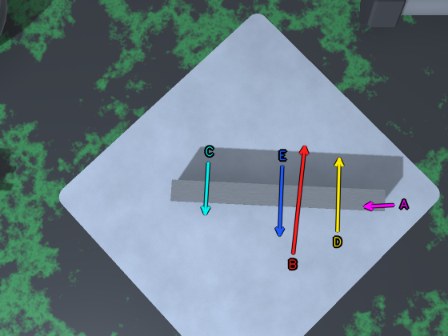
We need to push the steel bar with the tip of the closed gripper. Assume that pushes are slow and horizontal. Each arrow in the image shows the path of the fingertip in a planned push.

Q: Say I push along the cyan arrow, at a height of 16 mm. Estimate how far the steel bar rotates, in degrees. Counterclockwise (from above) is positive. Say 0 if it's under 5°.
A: 20
